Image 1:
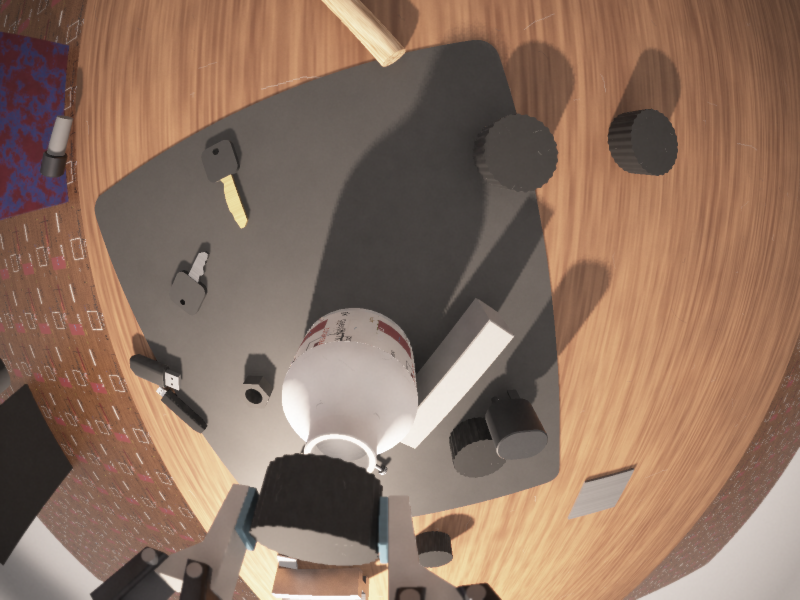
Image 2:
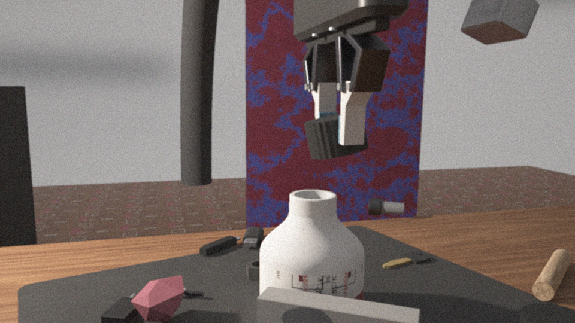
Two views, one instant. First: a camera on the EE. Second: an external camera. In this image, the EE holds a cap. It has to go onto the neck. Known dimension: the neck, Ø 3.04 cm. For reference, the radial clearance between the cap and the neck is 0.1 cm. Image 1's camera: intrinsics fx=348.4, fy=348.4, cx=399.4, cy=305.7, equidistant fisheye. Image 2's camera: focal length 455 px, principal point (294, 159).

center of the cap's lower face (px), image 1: (324, 483)
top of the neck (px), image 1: (339, 459)
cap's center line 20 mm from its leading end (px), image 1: (314, 540)
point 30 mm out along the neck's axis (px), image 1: (330, 518)
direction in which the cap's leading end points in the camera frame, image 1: [0.03, -0.56, 0.83]
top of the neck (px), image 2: (313, 194)
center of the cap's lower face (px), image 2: (339, 152)
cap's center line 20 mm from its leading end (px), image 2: (333, 122)
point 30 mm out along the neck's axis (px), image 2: (314, 149)
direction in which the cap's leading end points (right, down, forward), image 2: [0.21, 0.97, 0.16]
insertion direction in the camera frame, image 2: [-0.01, 0.99, 0.15]
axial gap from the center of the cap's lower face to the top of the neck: 27.6 mm
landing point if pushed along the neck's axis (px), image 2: (338, 193)
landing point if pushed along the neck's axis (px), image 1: (334, 428)
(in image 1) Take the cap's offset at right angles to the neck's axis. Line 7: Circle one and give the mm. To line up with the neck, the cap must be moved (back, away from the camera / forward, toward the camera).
Back, away from the camera, 17.1 mm
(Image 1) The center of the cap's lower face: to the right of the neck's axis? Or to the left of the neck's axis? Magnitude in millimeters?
left, 4.0 mm
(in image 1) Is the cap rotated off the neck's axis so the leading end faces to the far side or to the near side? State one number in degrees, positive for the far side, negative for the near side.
-13
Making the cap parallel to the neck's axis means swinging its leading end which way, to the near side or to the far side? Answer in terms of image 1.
far side
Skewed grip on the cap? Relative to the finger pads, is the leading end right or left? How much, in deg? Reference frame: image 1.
right, 3°
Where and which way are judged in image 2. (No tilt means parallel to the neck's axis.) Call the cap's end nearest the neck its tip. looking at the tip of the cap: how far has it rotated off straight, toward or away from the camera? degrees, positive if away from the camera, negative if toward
+2°
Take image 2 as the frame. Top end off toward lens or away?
toward
